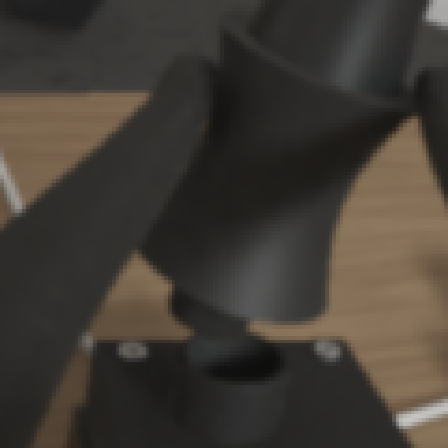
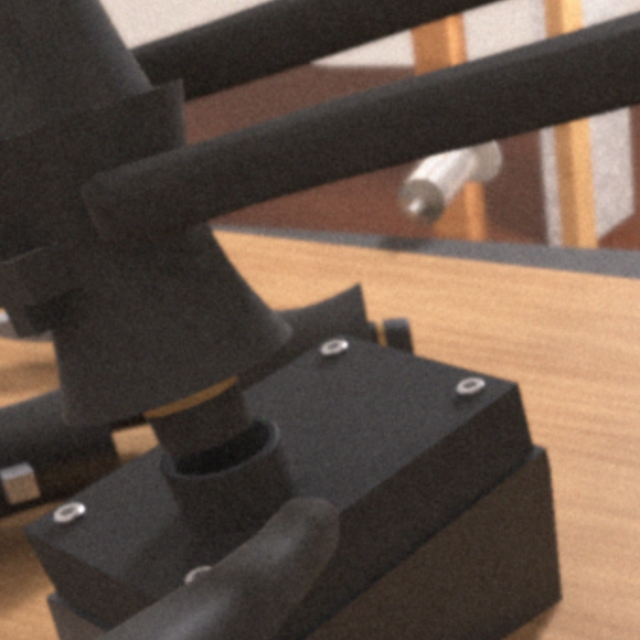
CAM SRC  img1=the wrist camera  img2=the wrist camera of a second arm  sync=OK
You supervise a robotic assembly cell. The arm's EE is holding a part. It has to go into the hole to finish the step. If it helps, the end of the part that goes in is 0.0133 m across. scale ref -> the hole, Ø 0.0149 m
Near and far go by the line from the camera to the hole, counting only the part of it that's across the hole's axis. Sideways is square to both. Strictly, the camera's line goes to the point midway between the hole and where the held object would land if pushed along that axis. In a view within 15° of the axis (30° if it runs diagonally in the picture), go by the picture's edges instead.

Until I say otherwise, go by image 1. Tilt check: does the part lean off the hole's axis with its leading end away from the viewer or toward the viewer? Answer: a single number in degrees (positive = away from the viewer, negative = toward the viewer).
-1
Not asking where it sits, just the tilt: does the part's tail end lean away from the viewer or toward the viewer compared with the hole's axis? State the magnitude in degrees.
Away, 1°
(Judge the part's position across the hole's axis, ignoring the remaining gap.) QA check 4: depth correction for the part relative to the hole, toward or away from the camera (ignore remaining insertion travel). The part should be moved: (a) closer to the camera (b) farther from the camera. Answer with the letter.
a
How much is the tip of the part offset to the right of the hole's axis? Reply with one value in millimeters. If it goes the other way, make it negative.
-5.4
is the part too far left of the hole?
yes
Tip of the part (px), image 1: (206, 317)
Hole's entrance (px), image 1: (235, 355)
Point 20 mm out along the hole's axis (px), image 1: (257, 236)
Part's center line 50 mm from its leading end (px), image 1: (339, 24)
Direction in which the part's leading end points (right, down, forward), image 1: [-0.41, 0.89, 0.20]
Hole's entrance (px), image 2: (219, 446)
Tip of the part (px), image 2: (210, 436)
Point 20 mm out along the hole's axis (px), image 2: (168, 324)
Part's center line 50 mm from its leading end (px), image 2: (35, 75)
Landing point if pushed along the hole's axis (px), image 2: (222, 464)
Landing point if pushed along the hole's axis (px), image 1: (201, 345)
